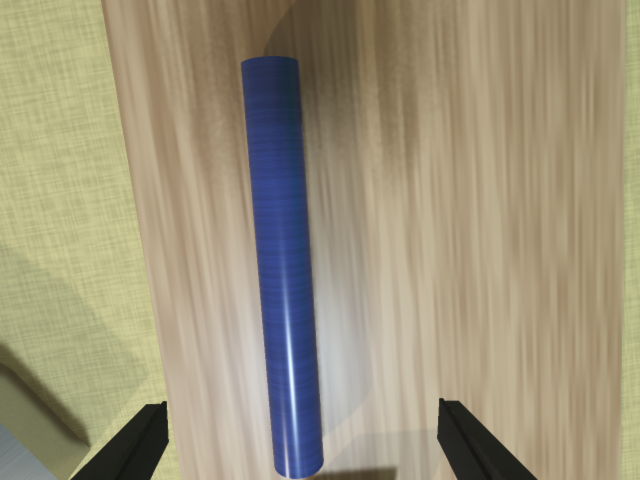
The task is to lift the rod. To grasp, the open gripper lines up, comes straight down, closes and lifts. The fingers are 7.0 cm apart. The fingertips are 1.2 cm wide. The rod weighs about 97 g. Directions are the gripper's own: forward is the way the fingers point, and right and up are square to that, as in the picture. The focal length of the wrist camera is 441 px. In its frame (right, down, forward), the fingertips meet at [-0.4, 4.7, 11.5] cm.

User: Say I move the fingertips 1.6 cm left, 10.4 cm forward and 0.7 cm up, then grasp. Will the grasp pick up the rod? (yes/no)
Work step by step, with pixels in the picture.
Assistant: Open fingertips: [199, 288] and [343, 287]
Their height above the table: 1.4 cm
Way in: clear.
The fingers overlap it by 1.2 cm from their tips.
Width at the pads: 2.6 cm
Once gripped, the pads press on it about 5° from head-on.
Weight: about 97 g
Center of mass: [285, 277], 0.5 cm horizontally from the middle of where it's gripped
The pads can hold that.
Answer: yes
